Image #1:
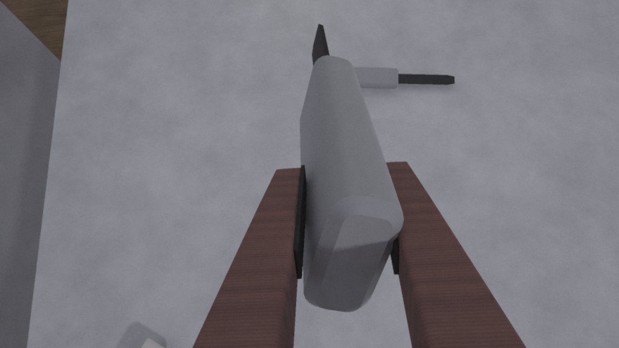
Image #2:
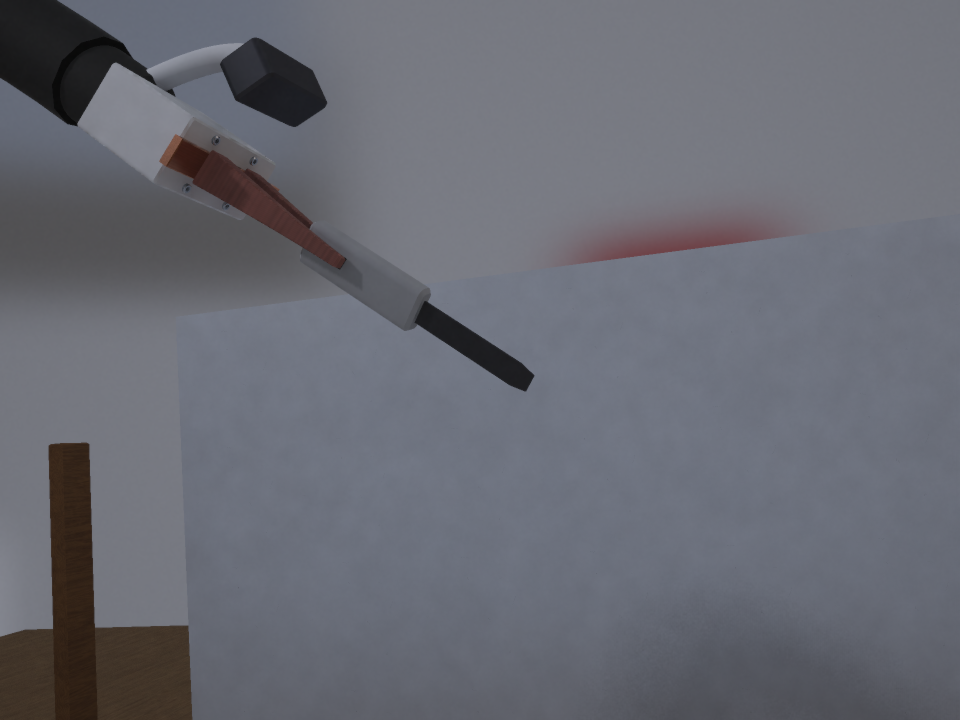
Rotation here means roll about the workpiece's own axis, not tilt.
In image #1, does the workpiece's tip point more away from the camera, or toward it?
away
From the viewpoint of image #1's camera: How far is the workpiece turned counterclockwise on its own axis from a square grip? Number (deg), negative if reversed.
-19
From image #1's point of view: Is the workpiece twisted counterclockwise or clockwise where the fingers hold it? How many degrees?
clockwise, 19°
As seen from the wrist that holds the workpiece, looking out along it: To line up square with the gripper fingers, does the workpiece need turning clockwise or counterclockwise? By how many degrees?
counterclockwise, 19°
